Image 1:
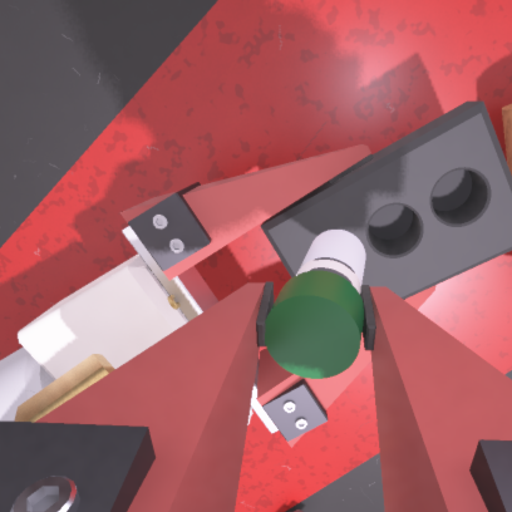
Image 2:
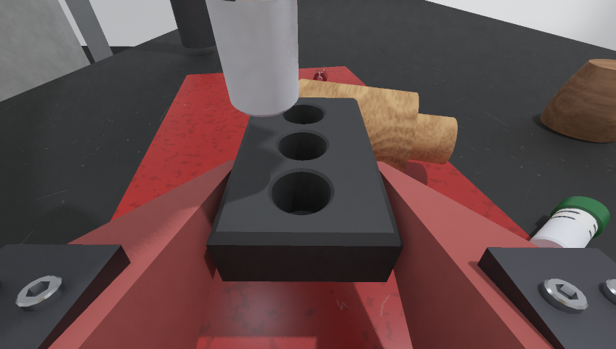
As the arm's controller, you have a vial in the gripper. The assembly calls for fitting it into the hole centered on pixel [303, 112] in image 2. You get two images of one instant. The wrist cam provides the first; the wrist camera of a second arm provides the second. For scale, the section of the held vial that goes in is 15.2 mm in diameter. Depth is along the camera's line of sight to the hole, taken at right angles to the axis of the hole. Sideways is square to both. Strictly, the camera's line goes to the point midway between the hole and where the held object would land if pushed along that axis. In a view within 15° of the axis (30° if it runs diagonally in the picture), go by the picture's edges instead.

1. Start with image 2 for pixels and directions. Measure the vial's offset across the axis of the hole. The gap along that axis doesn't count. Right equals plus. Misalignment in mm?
-10.8 mm
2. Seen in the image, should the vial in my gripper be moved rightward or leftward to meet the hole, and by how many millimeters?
Rightward, 10.8 mm
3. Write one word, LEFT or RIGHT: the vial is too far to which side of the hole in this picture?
LEFT
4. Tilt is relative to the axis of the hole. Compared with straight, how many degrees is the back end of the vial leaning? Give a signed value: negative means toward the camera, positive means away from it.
-6°
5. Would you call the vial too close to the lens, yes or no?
Yes
